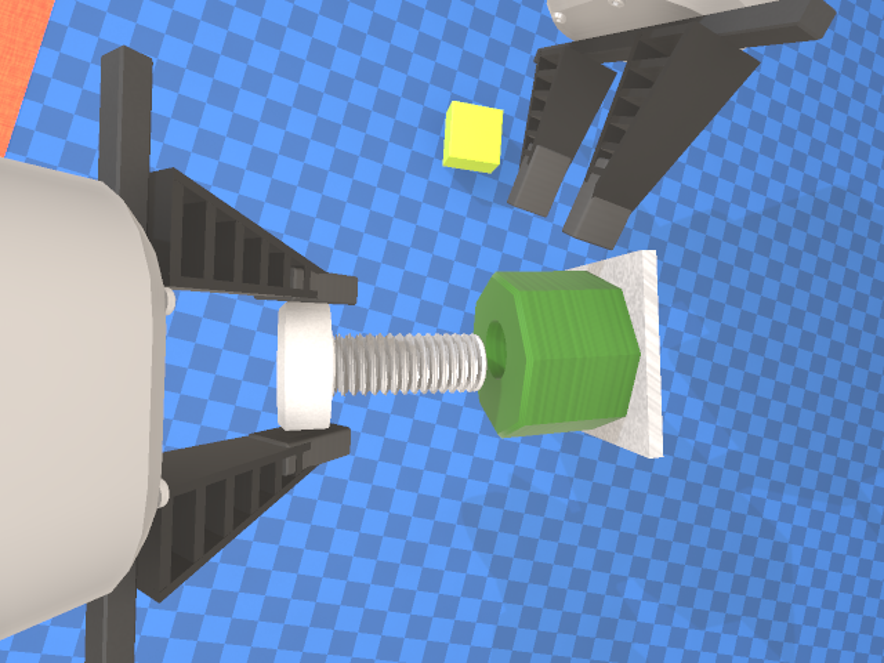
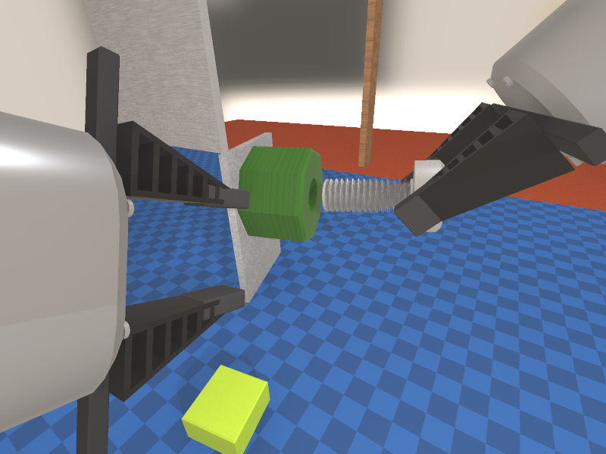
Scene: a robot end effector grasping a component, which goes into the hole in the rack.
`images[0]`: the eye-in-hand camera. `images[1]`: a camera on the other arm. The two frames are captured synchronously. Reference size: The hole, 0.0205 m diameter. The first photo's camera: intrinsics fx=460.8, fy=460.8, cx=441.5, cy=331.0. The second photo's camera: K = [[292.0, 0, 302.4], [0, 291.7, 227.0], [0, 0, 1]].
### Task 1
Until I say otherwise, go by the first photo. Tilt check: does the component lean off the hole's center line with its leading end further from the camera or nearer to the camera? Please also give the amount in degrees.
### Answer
5° further
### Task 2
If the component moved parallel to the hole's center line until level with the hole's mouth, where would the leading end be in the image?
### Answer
[495, 361]
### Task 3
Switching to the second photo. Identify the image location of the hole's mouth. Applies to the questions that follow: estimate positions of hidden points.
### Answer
[313, 195]
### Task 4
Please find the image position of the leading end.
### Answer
[325, 195]
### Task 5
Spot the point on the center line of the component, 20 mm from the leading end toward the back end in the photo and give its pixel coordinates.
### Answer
[359, 195]
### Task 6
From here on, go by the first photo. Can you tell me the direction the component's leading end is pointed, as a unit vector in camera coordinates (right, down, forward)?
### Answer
[0.95, 0.01, 0.31]
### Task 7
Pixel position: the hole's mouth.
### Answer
[495, 349]
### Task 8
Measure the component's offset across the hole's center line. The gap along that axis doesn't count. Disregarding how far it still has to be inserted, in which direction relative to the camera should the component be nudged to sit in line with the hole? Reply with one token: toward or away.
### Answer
toward
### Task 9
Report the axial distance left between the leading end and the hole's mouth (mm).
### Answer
7
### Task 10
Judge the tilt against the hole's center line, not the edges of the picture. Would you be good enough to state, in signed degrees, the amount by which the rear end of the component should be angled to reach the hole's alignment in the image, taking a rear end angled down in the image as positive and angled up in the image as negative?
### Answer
+2°
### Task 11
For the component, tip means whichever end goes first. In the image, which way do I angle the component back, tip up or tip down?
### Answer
Tip up
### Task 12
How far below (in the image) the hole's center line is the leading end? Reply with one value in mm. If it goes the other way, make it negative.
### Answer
4
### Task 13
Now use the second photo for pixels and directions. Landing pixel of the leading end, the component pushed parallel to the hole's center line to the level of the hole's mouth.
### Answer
[314, 194]
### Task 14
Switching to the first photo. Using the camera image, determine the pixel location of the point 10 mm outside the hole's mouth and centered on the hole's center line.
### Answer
[467, 351]
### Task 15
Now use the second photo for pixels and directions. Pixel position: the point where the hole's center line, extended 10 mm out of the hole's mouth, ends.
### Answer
[329, 196]
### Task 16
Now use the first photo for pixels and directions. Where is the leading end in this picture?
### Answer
[476, 362]
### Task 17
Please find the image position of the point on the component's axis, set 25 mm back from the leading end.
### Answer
[403, 363]
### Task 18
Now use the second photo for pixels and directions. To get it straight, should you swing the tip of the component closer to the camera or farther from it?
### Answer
closer
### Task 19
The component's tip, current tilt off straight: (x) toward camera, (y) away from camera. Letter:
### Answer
y
